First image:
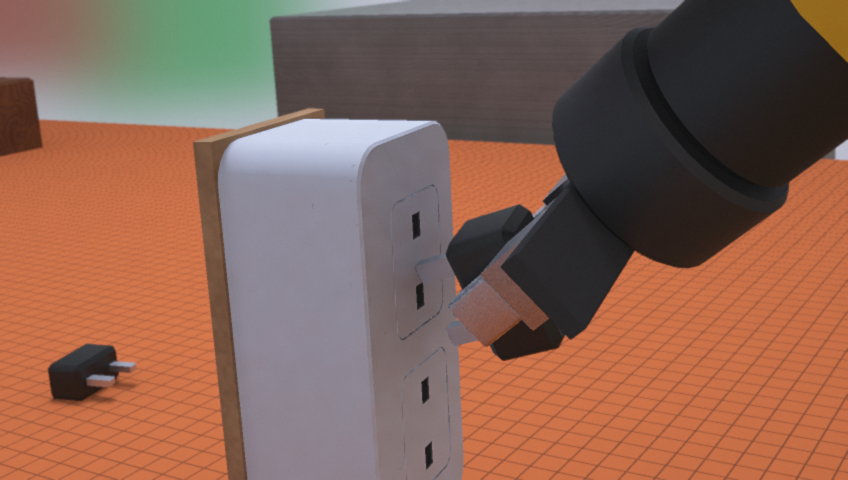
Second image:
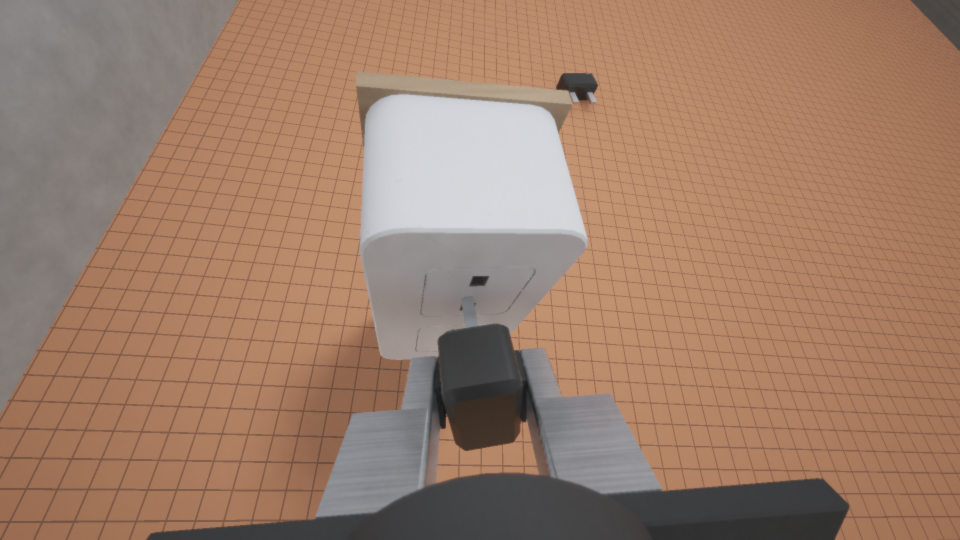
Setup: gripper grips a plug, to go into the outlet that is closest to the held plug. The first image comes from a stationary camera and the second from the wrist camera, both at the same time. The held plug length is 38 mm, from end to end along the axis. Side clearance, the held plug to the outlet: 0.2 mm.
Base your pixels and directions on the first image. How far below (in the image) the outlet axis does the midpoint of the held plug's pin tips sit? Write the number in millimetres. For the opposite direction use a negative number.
+13
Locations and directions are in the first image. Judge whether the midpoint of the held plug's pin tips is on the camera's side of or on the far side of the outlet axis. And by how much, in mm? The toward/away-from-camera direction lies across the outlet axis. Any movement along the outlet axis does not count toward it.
5 mm to the far side
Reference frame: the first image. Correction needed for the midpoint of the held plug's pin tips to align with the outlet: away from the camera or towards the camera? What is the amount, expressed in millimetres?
5 mm towards
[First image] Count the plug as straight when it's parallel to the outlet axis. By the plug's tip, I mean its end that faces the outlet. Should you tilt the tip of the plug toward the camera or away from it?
toward
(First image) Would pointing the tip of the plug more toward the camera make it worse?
No
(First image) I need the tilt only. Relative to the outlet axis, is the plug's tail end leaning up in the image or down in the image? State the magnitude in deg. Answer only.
18.0° up
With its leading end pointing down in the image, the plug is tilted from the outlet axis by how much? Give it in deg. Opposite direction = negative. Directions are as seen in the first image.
+18.0
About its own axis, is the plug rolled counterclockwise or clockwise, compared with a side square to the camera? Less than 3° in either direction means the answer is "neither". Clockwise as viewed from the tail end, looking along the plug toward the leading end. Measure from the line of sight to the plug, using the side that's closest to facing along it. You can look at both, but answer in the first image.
Counterclockwise
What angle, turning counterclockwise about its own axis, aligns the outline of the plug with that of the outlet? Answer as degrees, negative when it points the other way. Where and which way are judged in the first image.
-11.6
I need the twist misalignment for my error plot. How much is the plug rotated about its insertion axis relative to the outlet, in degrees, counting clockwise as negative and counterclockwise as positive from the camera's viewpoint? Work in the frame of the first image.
11.6°
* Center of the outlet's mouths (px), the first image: (418, 260)
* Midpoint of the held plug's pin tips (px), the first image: (435, 304)
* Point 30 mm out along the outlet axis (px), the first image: (512, 268)
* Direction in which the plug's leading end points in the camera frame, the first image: [-0.83, 0.26, 0.49]
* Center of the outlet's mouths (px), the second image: (472, 295)
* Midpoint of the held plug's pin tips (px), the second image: (469, 321)
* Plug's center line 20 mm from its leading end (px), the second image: (477, 370)
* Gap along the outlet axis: 5 mm
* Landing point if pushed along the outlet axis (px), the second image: (468, 309)
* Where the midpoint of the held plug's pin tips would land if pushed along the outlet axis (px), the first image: (421, 302)
